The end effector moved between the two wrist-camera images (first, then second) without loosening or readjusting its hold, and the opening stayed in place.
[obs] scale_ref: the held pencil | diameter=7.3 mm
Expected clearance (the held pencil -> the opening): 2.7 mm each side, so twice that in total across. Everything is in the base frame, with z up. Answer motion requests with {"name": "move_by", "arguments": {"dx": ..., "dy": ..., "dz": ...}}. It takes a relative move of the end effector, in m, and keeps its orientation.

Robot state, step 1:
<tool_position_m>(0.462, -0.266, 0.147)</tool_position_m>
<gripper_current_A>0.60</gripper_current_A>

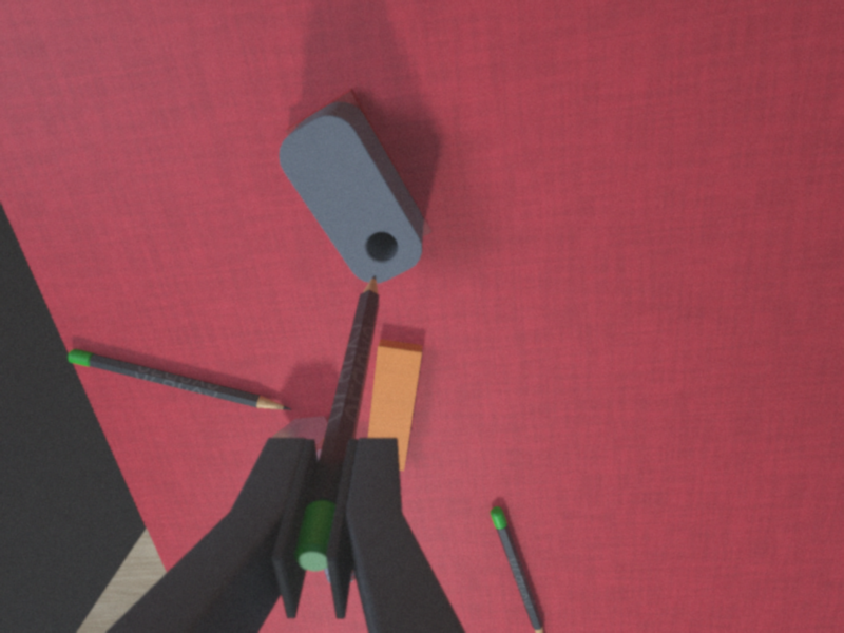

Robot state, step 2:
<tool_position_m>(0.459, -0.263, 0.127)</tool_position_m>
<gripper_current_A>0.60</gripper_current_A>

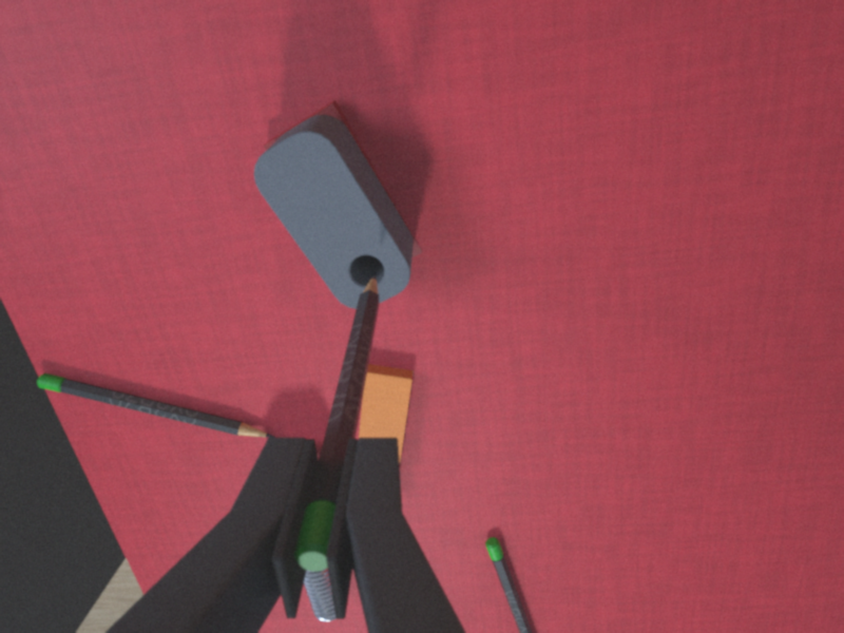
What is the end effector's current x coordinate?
0.459
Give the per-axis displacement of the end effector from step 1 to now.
(-0.003, 0.003, -0.020)
